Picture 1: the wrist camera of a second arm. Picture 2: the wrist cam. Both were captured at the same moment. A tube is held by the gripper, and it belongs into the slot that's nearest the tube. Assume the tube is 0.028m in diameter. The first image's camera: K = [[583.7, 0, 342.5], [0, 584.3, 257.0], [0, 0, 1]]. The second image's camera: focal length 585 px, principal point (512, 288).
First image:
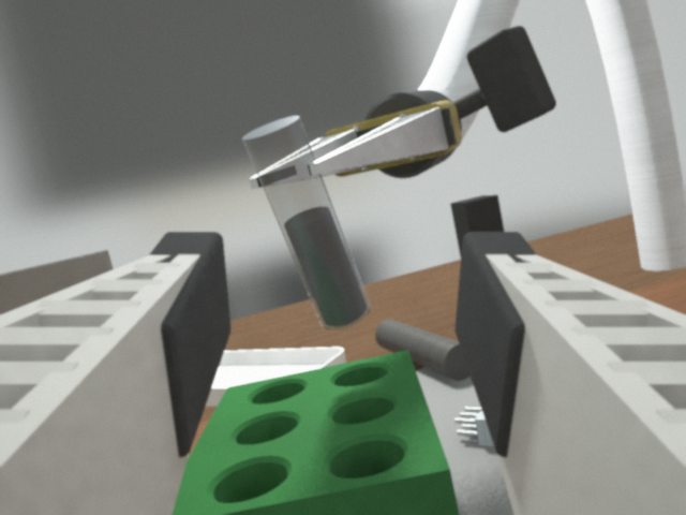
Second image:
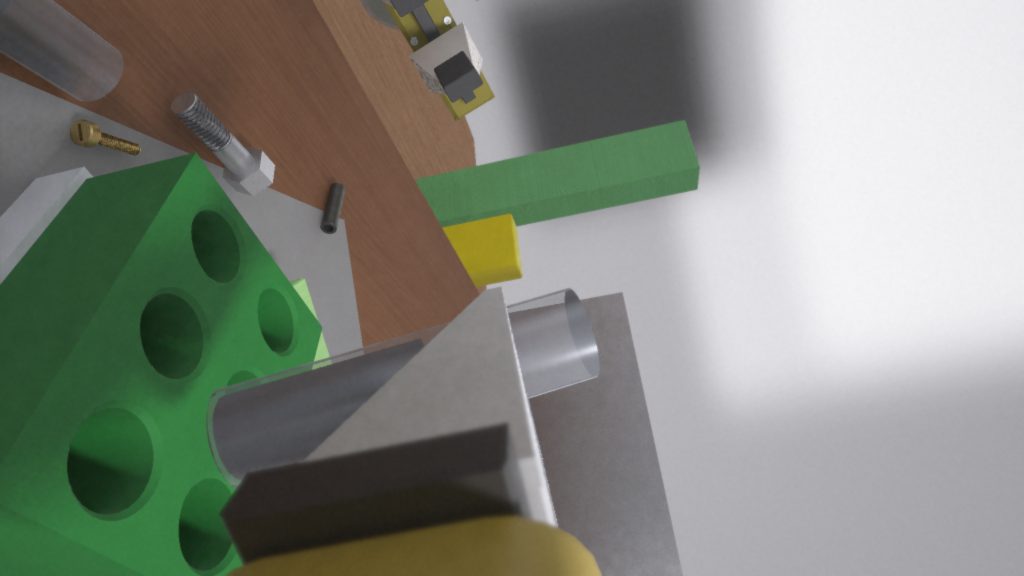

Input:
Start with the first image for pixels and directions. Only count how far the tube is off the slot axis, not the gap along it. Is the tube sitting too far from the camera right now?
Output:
No

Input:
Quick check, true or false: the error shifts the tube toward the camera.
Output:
True

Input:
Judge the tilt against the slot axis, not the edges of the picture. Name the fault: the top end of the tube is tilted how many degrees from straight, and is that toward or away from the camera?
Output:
15 degrees toward the camera

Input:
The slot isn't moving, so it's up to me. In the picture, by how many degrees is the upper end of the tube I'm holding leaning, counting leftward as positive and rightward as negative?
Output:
8°

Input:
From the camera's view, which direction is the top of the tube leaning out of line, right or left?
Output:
Left

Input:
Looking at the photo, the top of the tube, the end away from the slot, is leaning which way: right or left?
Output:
left

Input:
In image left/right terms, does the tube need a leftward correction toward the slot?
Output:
No
